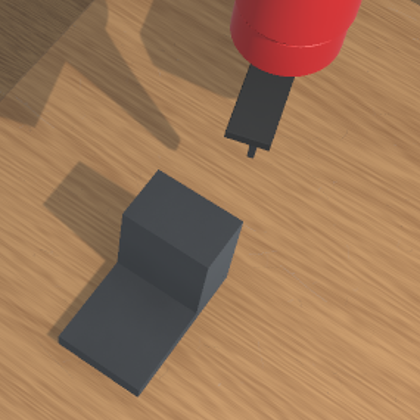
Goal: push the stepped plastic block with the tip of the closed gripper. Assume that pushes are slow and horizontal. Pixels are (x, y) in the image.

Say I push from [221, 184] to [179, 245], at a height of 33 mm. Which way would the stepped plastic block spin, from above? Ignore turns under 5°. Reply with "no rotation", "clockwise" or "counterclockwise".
no rotation

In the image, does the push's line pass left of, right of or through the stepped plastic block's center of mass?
Through it

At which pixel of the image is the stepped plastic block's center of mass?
[166, 264]

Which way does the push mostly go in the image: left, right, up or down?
down
